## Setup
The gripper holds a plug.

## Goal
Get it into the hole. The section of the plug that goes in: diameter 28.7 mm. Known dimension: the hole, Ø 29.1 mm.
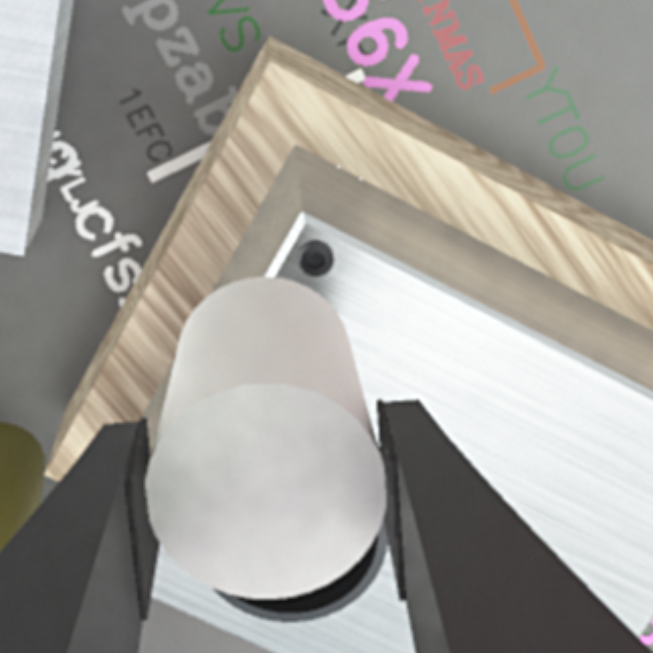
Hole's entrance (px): (290, 538)
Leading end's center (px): (264, 358)
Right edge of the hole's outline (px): (378, 535)
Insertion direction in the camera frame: [-0.01, -0.29, 0.96]
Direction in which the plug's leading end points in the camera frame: [-0.01, -0.29, 0.96]
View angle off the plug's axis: 24°
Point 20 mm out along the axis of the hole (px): (294, 610)
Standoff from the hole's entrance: 4 mm
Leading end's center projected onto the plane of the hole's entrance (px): (264, 348)
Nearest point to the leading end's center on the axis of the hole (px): (291, 550)
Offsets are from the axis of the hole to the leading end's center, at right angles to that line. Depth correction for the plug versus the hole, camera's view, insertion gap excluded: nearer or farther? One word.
farther
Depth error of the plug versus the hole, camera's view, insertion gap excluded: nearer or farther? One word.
nearer
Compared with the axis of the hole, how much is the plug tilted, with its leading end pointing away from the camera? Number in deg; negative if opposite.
0
